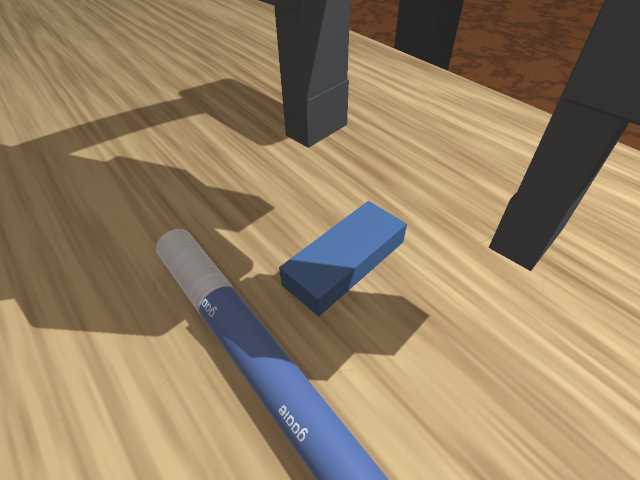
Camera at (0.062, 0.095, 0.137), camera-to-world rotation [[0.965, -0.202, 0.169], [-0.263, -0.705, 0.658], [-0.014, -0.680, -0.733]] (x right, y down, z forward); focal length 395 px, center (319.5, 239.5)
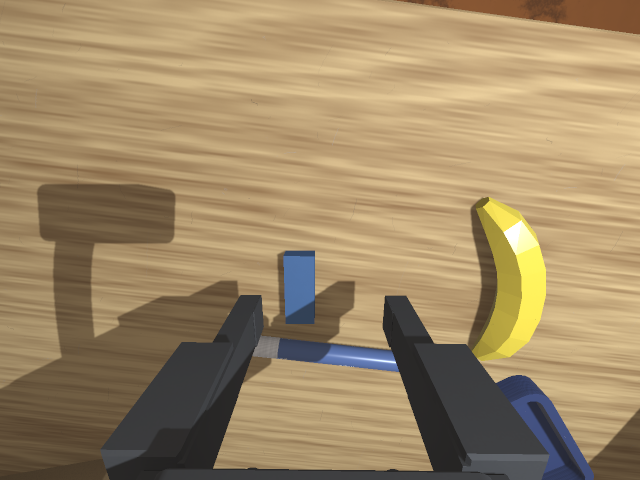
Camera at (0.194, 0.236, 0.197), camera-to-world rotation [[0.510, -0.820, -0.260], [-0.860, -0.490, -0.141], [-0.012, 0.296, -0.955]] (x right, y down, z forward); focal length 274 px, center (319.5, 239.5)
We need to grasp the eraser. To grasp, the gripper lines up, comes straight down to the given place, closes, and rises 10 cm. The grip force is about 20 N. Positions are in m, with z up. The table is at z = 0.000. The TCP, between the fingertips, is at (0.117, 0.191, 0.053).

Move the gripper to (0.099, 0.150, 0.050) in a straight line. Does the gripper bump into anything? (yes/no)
no
